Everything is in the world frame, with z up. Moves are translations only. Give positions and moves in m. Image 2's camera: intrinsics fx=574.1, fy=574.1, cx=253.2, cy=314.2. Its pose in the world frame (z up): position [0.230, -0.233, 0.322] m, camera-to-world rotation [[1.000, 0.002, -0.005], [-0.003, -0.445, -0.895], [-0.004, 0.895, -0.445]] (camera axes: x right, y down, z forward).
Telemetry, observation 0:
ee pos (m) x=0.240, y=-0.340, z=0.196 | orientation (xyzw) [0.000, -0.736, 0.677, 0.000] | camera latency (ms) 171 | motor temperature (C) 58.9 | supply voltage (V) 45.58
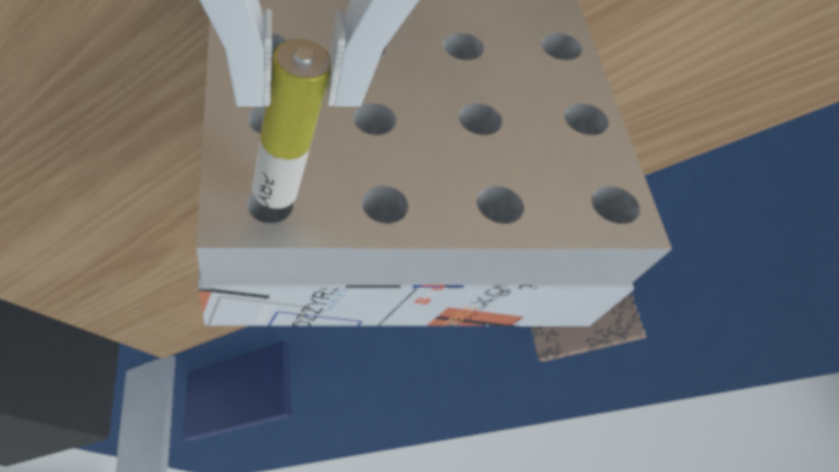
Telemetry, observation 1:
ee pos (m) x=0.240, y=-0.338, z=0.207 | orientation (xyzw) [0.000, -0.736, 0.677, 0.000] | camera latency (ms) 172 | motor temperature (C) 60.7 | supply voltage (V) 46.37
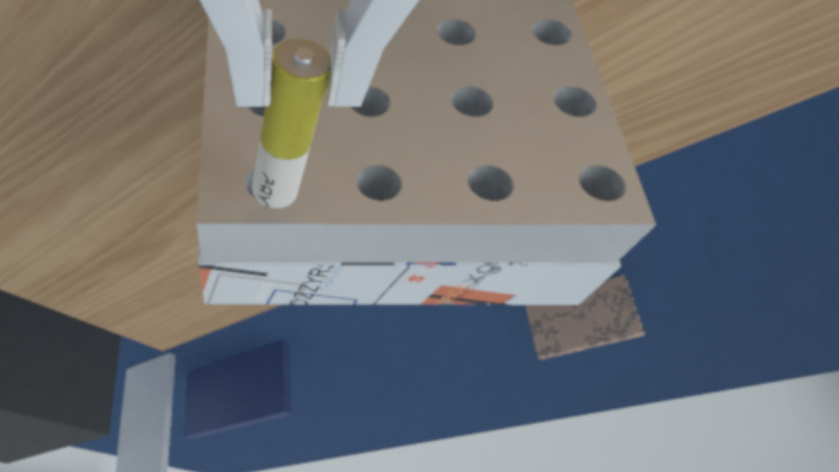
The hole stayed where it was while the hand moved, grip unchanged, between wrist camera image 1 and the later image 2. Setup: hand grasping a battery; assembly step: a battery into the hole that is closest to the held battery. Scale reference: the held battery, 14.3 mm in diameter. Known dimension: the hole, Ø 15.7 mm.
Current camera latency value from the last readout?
172 ms
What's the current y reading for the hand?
-0.338
